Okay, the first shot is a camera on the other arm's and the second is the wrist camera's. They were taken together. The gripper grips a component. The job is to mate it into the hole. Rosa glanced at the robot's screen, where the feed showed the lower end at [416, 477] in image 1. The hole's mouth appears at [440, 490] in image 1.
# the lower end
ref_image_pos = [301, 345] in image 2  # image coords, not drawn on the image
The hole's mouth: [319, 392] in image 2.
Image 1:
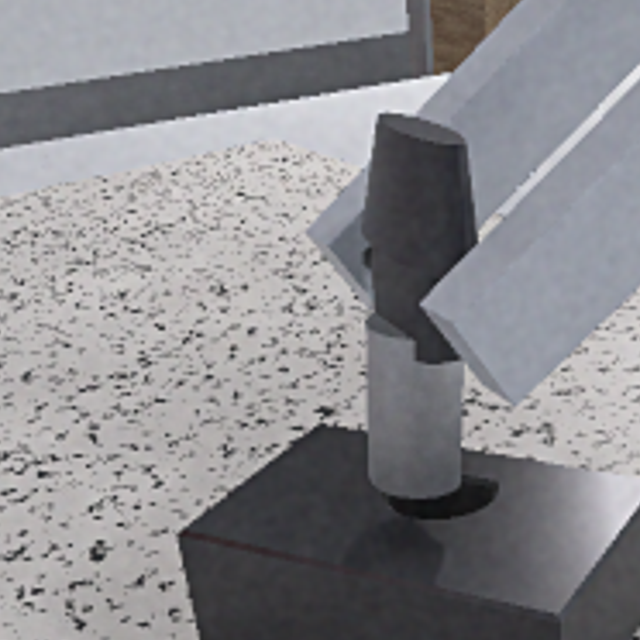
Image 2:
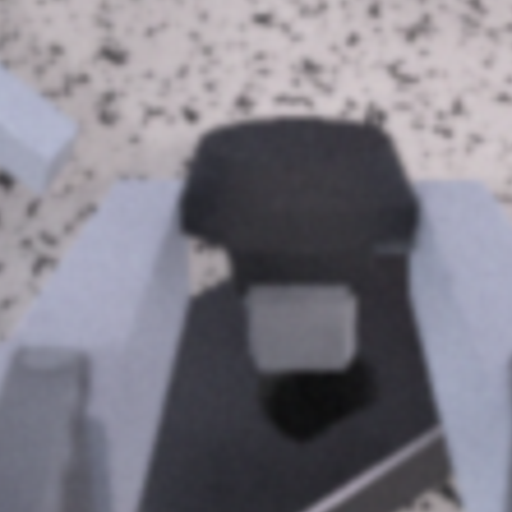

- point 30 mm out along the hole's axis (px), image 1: [428, 315]
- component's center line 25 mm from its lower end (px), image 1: [418, 324]
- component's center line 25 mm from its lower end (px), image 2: [299, 262]
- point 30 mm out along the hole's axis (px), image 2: [323, 283]
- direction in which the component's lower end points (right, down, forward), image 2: [0.02, 0.62, 0.78]
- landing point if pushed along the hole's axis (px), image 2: [301, 362]
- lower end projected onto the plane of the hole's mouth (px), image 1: [419, 506]
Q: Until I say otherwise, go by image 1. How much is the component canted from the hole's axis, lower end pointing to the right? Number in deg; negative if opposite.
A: -5
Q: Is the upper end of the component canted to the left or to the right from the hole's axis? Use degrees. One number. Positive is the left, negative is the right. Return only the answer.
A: -5
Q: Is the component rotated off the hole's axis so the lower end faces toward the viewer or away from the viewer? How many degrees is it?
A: 1° toward
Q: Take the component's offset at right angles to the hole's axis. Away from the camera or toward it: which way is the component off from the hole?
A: toward
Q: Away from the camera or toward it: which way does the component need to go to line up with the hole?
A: away
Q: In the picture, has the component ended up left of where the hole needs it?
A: Yes
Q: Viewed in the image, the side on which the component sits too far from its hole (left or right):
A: Left
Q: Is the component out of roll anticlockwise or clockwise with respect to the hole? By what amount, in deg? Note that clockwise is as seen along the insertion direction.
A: 35° clockwise
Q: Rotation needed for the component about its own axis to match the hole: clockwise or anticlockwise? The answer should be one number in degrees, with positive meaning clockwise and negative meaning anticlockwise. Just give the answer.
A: -35
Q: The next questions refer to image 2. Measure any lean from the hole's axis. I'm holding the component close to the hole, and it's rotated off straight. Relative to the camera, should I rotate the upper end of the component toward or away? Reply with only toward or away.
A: away
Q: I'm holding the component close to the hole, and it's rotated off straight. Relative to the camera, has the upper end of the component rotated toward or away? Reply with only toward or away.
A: toward
